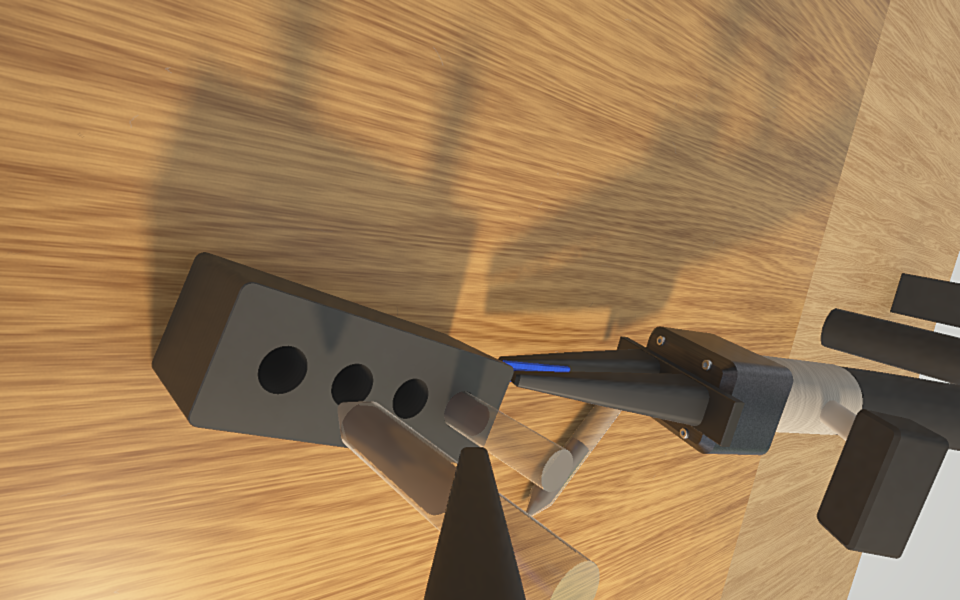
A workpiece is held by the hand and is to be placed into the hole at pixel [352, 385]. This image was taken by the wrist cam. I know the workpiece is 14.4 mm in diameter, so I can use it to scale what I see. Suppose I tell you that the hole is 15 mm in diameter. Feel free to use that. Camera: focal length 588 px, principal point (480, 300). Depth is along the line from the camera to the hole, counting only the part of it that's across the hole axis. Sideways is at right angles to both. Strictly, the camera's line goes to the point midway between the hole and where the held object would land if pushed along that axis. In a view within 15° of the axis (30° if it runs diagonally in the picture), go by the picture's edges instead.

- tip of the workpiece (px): (342, 408)
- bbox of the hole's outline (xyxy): [331, 363, 373, 407]
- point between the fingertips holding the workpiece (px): (474, 503)
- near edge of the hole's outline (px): (337, 373)
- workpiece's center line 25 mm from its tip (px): (385, 443)
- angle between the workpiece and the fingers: 38°
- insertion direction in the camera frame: [-0.63, -0.24, 0.73]
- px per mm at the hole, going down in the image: 3.2
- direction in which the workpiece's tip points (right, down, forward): [-0.63, -0.24, 0.74]
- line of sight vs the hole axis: 36°
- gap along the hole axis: 12 mm
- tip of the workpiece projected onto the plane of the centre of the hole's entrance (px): (325, 393)
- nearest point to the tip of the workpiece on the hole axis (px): (371, 399)
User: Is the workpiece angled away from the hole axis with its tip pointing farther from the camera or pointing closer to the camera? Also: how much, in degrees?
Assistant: 0°
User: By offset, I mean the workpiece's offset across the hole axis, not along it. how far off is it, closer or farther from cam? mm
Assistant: closer, 6 mm
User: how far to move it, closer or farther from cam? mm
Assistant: farther, 6 mm
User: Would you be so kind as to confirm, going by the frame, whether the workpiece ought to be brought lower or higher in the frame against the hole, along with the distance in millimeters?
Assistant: Higher, 7 mm
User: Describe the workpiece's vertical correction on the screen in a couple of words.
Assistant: Move it up
